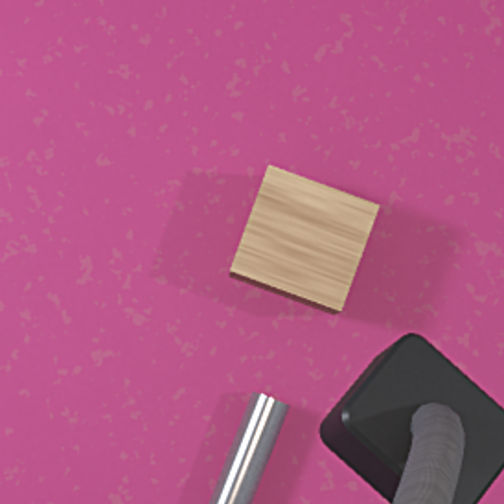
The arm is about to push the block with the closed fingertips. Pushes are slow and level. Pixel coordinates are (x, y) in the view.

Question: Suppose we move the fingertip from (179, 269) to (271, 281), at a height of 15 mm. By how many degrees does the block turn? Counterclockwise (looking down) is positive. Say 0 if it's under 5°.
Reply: 24

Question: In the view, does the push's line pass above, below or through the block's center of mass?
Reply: Below it

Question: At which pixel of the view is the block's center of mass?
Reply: (302, 241)

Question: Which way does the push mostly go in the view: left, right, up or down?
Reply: right
